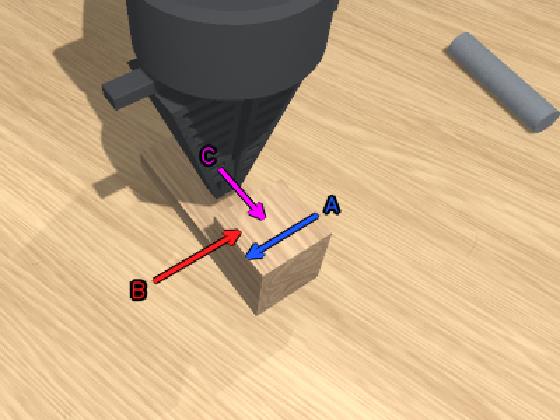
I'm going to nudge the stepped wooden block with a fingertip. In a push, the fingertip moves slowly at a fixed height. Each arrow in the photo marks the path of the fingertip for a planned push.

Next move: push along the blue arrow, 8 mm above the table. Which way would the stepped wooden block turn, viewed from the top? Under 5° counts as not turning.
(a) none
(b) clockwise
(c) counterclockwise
b
